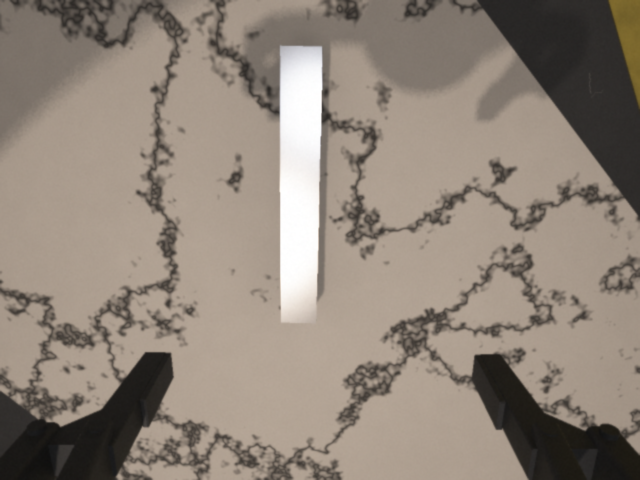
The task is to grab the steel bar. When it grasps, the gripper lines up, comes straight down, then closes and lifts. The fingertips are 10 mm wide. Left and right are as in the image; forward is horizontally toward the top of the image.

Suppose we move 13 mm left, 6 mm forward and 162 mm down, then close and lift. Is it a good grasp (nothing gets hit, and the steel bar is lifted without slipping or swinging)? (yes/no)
yes

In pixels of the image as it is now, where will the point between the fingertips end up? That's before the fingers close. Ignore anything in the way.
(303, 215)

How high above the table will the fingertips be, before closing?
19 mm

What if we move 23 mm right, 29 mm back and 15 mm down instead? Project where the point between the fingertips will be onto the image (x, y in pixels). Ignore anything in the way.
(382, 411)

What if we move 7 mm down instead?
(323, 354)
